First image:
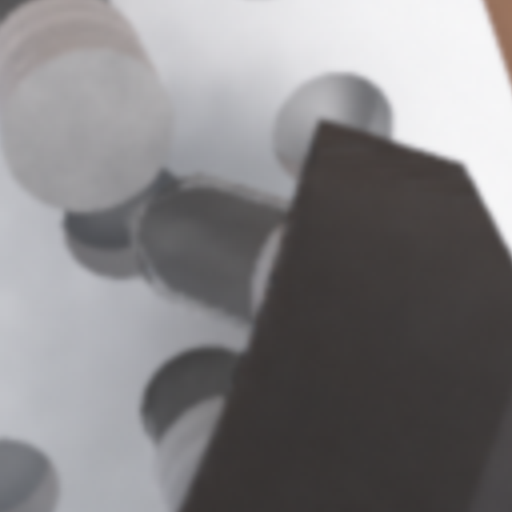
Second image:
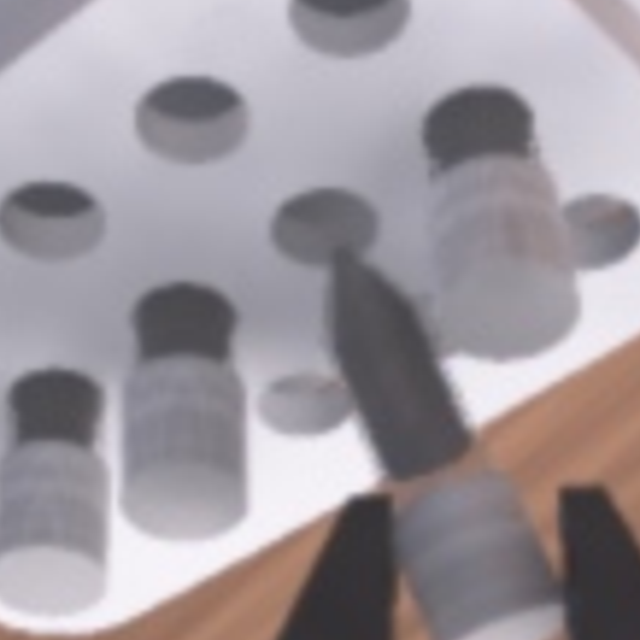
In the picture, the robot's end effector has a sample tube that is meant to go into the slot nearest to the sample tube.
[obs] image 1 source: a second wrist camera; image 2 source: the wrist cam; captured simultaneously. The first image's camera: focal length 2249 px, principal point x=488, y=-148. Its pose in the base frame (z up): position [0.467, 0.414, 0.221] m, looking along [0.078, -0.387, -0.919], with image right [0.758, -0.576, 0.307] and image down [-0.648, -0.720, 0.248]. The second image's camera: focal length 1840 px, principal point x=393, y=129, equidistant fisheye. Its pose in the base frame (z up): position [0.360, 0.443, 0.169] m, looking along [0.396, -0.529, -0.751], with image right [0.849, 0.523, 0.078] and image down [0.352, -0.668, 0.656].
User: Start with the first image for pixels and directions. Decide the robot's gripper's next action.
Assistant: Swing the sample tube's rear end 20.8° left and 4.8° farther from the camera, pivoting on its leading end. Shift the sample tube 1 mm left and 1 mm farther from the camera. Then guide it straight in.
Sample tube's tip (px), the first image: x=140, y=220
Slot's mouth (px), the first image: x=127, y=220
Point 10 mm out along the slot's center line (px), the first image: x=145, y=265
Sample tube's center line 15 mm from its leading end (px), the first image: x=220, y=248
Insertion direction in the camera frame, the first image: [-0.31, -0.25, 0.92]
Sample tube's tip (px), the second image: x=338, y=248
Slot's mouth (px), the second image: x=325, y=228
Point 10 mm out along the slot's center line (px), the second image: x=330, y=295
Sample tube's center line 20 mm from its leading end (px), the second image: x=406, y=406
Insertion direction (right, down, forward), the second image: [-0.08, -0.66, 0.75]
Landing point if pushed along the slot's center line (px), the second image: x=337, y=229
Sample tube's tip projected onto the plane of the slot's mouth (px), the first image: x=135, y=208
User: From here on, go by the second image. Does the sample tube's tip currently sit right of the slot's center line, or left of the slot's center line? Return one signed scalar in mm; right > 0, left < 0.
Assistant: 1
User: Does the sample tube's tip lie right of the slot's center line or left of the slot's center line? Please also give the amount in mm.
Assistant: 1 mm right
